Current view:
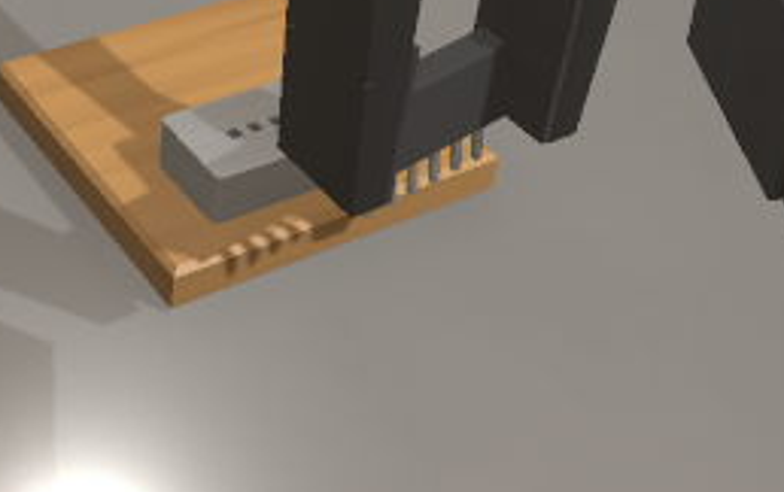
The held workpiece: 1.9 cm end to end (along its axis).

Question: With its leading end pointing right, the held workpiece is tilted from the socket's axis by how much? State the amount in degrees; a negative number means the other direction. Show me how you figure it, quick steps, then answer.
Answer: Leading end at (423, 185)
10 mm back along its center line: (424, 127)
If it were straight, that would be at (435, 123)
The difference has a component of 11.0 px left
At about 8.21 px/mm, that's 11.0 / 8.21 = 1.3 mm
Its rear end leans asin(1.3 / 10) = 7° that way, so its leading end points right
Final answer: 7
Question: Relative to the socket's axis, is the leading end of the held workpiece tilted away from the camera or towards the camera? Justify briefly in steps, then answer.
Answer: Leading end at (423, 185)
10 mm back along its center line: (424, 127)
If it were straight, that would be at (435, 123)
The difference has a component of 5.3 px towards the camera
At about 4.76 px/mm, that's 5.3 / 4.76 = 1.1 mm
Its rear end leans asin(1.1 / 10) = 6° that way, so its leading end points away from the camera
Final answer: Away
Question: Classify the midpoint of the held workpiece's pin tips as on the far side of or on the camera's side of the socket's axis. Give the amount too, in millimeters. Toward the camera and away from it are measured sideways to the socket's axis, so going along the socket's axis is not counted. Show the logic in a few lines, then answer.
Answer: Leading end at (423, 185), socket at (285, 116)
Gap along the axis ≈ 7.5 mm
Pushed straight in, it lands at (414, 230)
Its miss has a component of 89.3 px towards the camera
Scale that way ≈ 4.55 px/mm
Offset = 89.3 / 4.55 = 19.6 mm
Final answer: 19.6 mm to the camera's side
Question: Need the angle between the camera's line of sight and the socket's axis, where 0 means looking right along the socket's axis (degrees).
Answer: 54
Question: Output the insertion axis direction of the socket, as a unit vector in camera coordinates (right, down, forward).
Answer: [-0.06, 0.85, 0.52]
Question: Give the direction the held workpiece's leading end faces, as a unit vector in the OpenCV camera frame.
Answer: [0.09, 0.80, 0.59]
